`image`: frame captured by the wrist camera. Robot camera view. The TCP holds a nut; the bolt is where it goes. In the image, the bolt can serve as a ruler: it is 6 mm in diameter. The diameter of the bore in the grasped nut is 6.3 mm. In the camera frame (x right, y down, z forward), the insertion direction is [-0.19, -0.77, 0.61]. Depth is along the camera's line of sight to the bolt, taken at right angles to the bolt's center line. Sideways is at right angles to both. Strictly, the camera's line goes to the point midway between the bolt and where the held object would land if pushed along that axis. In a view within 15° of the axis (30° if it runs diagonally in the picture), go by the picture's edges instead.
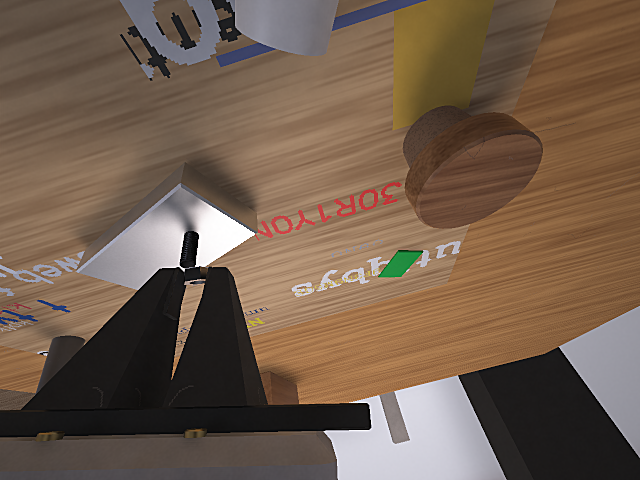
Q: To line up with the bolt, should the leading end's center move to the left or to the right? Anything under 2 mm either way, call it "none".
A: Left

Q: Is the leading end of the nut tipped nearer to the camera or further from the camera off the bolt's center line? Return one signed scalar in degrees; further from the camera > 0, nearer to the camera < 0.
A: -19

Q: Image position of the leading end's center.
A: (198, 269)

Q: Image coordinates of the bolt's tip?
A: (187, 265)

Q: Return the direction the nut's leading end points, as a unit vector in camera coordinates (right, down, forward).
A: [-0.16, -0.94, 0.31]

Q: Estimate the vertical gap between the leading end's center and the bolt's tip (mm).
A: 2.9 mm

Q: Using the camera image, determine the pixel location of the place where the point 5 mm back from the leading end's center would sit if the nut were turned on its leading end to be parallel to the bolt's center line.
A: (197, 280)

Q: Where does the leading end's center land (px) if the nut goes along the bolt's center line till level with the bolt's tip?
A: (198, 263)

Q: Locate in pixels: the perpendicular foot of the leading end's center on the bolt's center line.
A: (186, 271)
